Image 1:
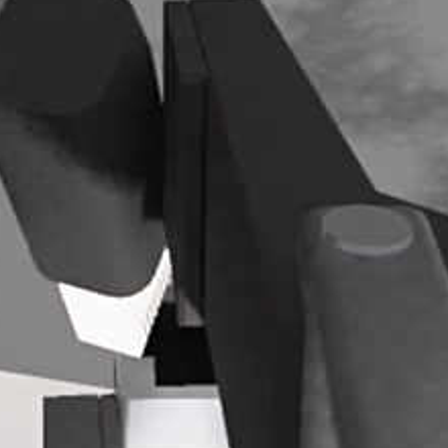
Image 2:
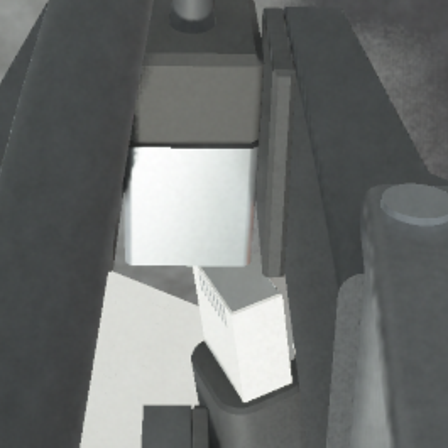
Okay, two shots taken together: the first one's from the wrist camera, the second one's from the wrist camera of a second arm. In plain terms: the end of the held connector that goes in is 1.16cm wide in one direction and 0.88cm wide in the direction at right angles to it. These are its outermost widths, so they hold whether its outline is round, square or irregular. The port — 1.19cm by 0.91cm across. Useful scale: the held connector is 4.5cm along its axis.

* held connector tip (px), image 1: x=128, y=299
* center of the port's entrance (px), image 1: x=183, y=334
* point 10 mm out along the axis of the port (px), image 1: x=188, y=292
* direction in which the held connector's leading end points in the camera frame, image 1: [0.21, 0.60, 0.77]
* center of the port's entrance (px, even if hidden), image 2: x=186, y=223
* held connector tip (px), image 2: x=235, y=274
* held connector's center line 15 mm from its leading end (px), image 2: x=247, y=363
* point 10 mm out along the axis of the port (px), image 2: x=184, y=287
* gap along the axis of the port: 0.008 m
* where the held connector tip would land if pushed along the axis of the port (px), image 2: x=238, y=222
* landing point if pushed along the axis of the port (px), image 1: x=127, y=333
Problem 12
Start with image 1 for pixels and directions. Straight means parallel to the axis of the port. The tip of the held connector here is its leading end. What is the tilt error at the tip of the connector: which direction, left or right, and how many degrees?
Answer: Right, 8°
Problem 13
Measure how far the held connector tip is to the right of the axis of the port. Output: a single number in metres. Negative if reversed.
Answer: -0.006
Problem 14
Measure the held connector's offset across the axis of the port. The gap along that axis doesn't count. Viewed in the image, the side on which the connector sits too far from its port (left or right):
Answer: Left
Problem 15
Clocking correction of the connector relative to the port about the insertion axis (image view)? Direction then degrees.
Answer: CCW 22 deg
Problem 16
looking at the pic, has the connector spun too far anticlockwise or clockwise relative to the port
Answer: clockwise
